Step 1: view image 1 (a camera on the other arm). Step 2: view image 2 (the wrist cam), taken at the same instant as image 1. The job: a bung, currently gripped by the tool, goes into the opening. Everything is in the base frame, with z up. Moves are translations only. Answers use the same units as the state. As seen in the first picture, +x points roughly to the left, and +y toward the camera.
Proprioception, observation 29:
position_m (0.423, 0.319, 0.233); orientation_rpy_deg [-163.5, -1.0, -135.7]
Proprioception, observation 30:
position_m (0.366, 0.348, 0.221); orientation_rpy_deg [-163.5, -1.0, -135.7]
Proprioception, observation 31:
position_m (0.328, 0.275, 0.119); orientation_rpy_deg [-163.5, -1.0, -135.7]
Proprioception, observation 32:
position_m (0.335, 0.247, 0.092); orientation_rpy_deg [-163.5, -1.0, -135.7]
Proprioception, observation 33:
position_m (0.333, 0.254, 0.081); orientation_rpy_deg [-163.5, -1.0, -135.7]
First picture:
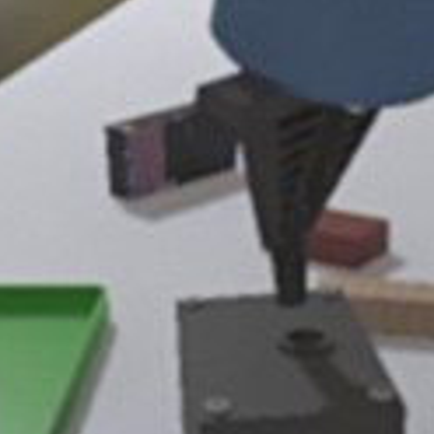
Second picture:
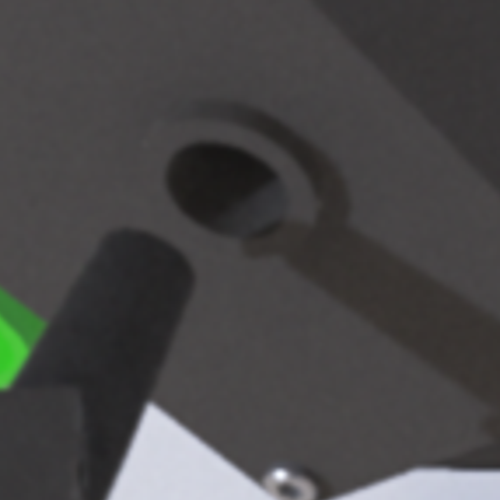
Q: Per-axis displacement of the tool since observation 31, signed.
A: (0.005, -0.021, -0.038)
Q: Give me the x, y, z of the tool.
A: (0.333, 0.254, 0.081)
